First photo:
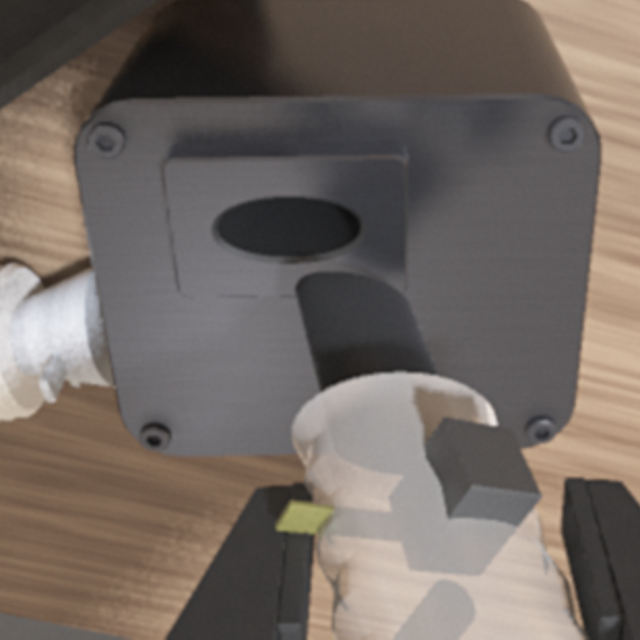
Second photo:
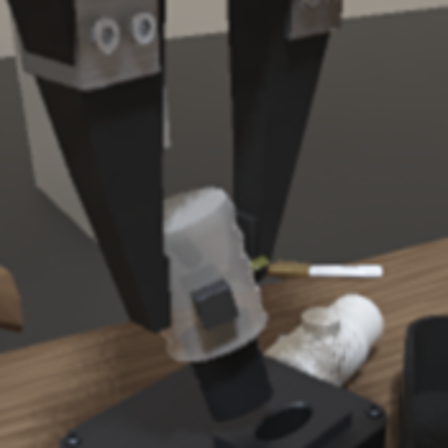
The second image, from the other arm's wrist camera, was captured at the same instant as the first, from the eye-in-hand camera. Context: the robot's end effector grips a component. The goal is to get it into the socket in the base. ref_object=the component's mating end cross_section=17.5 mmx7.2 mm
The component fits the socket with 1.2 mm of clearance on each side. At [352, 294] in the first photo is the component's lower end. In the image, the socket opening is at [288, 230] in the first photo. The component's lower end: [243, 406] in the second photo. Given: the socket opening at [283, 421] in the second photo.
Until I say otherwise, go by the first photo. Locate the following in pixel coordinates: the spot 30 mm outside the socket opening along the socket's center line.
[266, 377]
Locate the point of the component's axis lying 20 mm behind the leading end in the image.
[389, 407]
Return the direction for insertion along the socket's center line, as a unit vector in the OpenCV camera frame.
[-0.02, -0.45, 0.89]
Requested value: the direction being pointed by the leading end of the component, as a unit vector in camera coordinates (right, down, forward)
[-0.25, -0.53, 0.81]
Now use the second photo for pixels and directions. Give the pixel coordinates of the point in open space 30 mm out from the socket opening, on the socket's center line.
[284, 320]
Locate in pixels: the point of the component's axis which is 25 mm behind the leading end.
[216, 328]
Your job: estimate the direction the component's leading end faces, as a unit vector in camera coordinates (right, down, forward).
[0.24, 0.75, 0.62]
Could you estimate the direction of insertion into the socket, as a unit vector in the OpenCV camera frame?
[0.01, 0.83, 0.55]
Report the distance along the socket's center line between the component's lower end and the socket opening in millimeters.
6 mm
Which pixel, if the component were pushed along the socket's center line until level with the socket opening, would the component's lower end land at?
[244, 427]
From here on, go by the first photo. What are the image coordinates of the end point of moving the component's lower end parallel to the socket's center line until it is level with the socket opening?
[353, 267]
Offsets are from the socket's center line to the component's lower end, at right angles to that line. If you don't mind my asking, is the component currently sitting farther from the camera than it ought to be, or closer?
farther
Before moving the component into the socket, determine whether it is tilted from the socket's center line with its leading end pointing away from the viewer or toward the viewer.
Toward
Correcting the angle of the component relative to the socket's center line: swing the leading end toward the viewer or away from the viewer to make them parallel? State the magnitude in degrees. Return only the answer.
Away, 5°
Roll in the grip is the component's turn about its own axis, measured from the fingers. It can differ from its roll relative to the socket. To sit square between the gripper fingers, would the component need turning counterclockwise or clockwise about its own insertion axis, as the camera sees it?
Counterclockwise
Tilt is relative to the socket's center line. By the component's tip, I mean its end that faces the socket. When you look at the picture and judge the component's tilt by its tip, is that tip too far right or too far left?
The tip is too far left.
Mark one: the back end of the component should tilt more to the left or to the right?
left
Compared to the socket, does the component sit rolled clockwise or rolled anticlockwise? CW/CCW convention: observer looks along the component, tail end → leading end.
Clockwise
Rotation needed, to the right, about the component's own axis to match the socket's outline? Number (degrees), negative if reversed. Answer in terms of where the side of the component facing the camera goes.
-28
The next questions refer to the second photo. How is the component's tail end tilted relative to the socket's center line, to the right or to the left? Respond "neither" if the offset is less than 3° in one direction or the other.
Left
